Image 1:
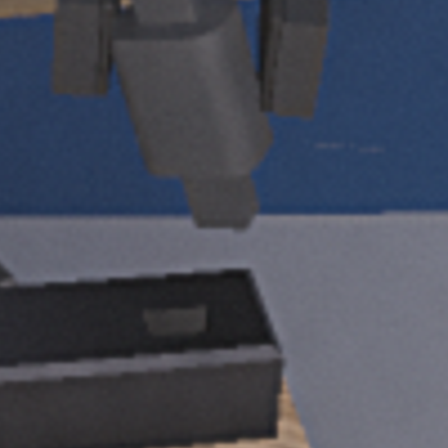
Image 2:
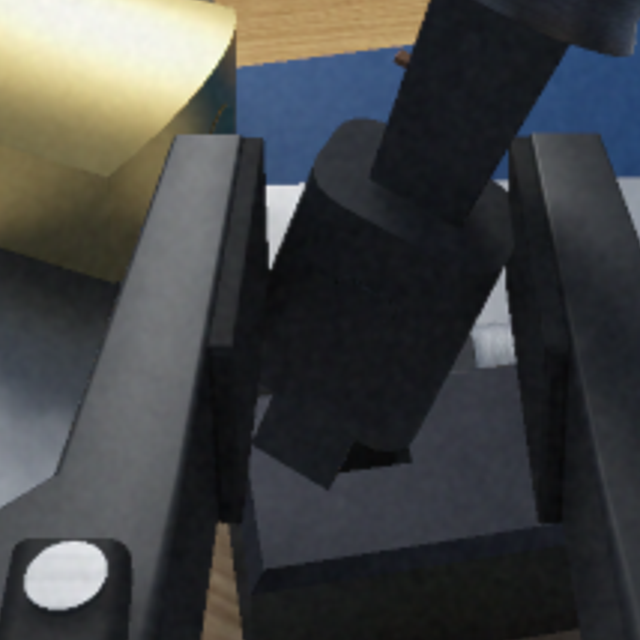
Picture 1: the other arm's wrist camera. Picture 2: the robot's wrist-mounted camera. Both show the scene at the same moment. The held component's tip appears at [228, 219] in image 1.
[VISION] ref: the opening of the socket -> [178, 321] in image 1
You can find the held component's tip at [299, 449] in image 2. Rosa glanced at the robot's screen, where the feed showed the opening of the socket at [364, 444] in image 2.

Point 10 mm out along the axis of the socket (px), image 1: [180, 269]
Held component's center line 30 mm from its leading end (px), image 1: [181, 55]
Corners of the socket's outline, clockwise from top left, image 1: [143, 312], [205, 307], [213, 331], [150, 336]
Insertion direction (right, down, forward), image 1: [-0.01, 0.90, 0.44]
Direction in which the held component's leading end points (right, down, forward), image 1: [0.26, 0.87, 0.43]
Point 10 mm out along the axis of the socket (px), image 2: [368, 384]
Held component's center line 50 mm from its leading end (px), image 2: [473, 78]
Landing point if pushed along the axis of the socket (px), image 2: [296, 527]
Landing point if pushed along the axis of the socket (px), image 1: [224, 284]

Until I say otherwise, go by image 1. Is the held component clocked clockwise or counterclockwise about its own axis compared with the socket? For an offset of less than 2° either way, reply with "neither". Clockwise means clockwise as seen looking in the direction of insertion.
Clockwise

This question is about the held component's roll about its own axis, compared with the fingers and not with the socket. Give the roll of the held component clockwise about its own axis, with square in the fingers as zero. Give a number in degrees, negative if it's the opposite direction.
+21.5

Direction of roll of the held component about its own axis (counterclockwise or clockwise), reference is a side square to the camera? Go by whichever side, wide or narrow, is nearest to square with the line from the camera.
Clockwise

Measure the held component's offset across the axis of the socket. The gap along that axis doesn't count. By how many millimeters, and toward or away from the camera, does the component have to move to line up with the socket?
10.6 mm toward the camera.

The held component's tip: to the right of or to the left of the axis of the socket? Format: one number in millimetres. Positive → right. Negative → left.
+7.1

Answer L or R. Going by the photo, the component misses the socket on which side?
R
